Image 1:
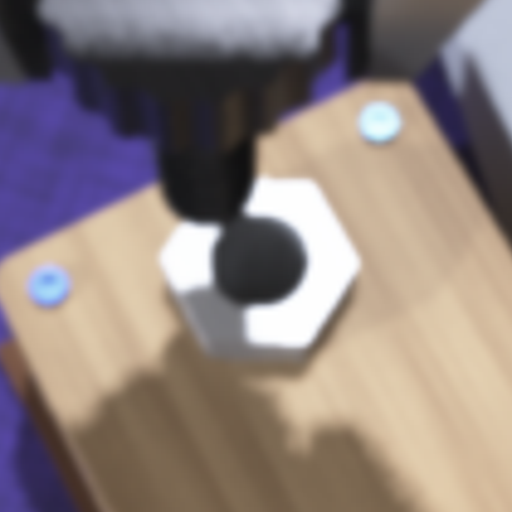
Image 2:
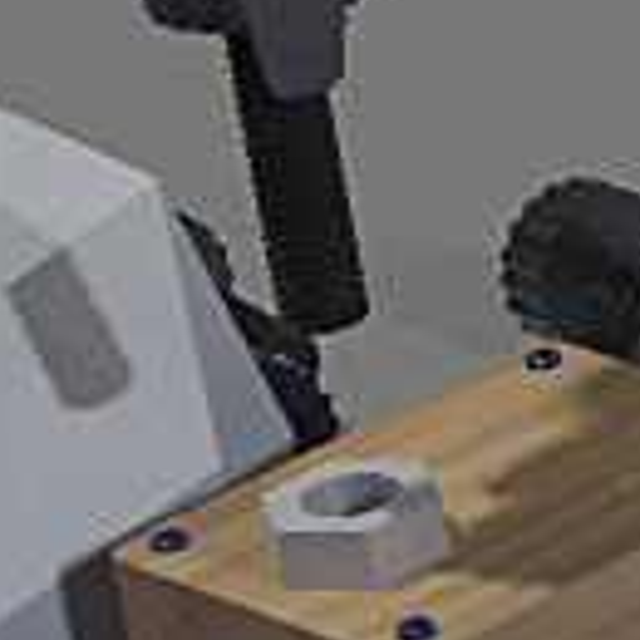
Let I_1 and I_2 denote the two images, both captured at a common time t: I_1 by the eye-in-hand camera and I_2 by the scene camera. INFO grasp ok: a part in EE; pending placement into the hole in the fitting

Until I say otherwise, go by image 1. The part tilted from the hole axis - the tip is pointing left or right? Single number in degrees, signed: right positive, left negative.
-1
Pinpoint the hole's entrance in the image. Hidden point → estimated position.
x=259, y=260
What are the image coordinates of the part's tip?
x=208, y=184
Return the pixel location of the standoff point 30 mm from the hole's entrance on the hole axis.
x=254, y=158
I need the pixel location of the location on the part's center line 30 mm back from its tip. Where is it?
x=197, y=53
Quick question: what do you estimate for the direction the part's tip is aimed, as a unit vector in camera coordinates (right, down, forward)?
[0.01, 0.34, 0.94]
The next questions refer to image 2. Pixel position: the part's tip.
x=324, y=318
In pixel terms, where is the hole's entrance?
x=350, y=495
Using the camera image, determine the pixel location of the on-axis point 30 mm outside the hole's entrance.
x=305, y=243
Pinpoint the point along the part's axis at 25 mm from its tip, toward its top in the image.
x=282, y=99
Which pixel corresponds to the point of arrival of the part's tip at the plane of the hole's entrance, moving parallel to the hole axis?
x=358, y=511
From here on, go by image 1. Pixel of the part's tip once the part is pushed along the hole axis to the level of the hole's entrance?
x=216, y=259
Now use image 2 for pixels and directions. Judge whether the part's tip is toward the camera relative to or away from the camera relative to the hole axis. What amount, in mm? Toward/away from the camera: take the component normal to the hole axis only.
toward, 4.6 mm
